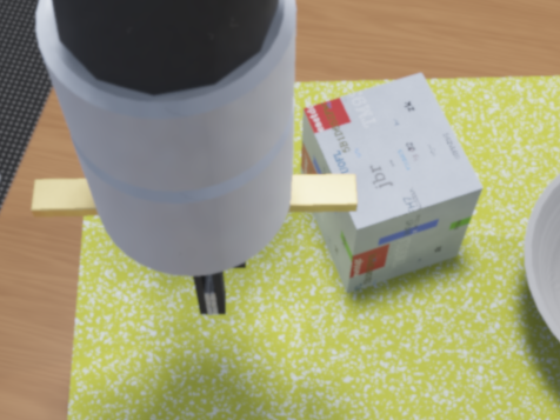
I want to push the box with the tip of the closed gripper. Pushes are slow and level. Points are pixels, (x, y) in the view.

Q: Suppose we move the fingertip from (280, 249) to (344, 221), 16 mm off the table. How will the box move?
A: It slides along with almost no turn.
